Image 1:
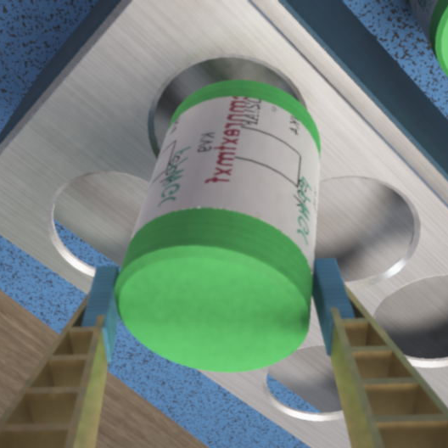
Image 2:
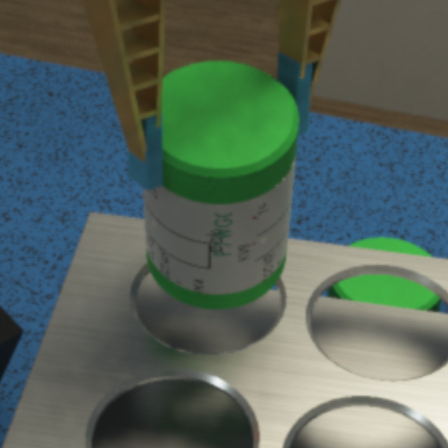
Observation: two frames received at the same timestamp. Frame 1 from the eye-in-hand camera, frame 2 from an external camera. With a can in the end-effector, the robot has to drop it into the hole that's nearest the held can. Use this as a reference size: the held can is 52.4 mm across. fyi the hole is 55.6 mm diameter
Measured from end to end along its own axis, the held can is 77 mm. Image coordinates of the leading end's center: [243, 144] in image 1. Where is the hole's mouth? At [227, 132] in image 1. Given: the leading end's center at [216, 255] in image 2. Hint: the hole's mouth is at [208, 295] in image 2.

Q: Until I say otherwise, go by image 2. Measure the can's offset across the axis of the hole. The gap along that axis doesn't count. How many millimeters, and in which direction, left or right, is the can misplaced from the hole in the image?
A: 2.7 mm, right

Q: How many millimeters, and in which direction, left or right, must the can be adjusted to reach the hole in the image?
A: 2.7 mm, left

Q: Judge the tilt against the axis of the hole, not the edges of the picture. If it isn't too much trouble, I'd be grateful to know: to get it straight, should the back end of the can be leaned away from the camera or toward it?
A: Away

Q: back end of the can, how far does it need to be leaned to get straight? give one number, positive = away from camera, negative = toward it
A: +9°

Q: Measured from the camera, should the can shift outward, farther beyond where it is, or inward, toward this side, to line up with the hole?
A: Inward

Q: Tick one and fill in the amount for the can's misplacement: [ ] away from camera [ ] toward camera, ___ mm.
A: Away from camera, 6.7 mm
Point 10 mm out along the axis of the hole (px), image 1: [226, 146]
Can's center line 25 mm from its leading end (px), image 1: [233, 191]
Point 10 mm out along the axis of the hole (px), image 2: [208, 277]
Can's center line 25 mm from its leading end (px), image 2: [217, 213]
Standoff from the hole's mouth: 15.1 mm
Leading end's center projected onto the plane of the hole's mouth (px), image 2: [215, 283]
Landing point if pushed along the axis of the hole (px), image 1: [244, 123]
